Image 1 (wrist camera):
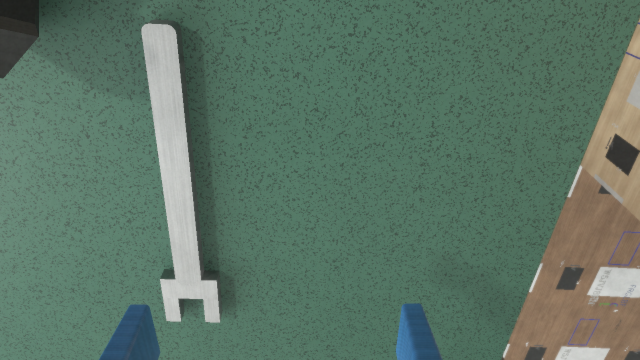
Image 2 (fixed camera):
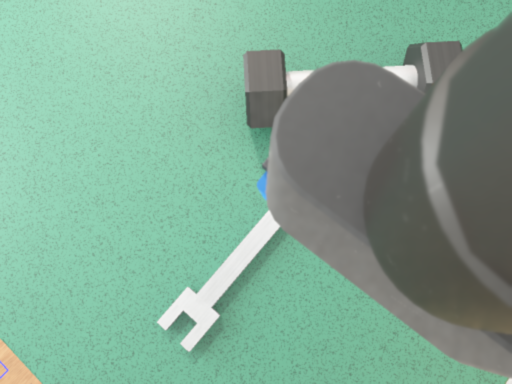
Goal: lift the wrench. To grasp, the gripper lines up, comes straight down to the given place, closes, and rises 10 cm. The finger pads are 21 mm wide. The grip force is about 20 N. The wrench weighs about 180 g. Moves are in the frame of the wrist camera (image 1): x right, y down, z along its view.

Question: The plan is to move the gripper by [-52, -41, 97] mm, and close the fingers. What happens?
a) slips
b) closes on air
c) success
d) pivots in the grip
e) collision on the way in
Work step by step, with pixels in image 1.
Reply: Open fingertips: [120, 185] and [262, 185]
Their height above the table: 5 mm
Way in: clear.
The fingers overlap it by 3 mm from their tips.
Width at the pads: 15 mm
Once gripped, the pads press on it head-on.
Weight: about 180 g
Center of mass: [182, 208], 14 mm horizontally from the middle of where it's gripped
The pads can hold that.
Answer: c
